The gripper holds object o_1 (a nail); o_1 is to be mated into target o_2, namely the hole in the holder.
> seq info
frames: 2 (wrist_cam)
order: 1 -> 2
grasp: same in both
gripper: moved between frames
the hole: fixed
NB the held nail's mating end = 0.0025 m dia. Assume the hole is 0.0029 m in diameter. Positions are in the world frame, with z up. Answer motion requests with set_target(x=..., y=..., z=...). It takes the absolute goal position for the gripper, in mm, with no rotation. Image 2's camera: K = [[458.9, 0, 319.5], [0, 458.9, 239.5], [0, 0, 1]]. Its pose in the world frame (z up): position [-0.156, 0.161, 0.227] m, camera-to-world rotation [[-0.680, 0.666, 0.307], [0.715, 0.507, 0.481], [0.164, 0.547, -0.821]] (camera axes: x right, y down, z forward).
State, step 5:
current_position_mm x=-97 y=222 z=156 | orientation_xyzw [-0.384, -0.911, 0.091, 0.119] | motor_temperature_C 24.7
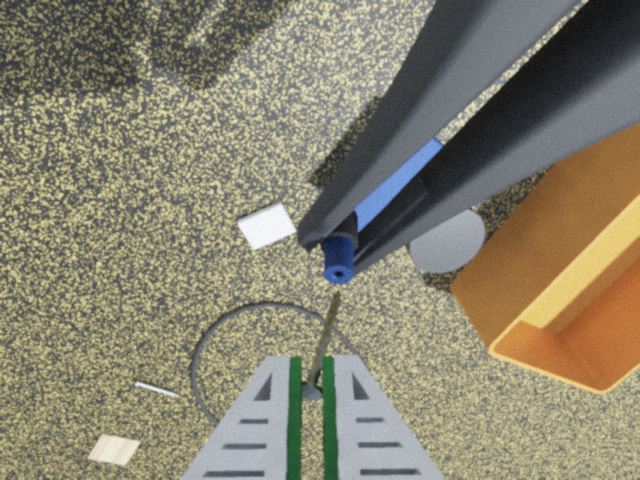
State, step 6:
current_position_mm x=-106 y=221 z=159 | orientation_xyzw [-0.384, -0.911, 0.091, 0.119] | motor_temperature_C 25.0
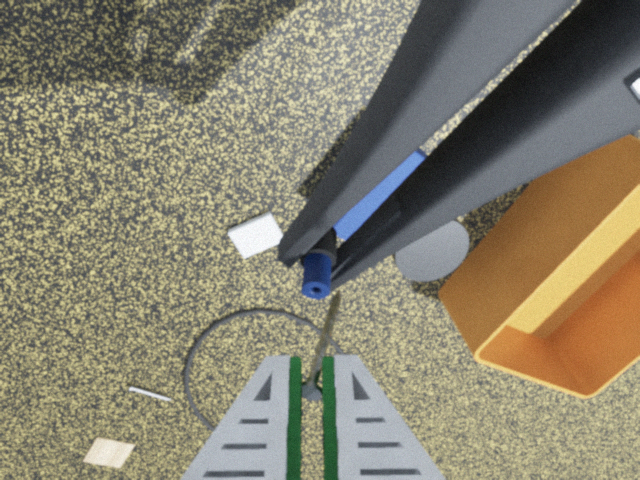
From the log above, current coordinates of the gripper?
x=-106 y=221 z=159
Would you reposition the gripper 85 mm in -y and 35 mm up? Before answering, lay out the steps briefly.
Now at x=-106 y=221 z=159
Move by x=0 y=-85 z=35
x: -106 + 0 = -106
y: 221 - 85 = 136
z: 159 + 35 = 194
Answer: set_target(x=-106, y=136, z=194)
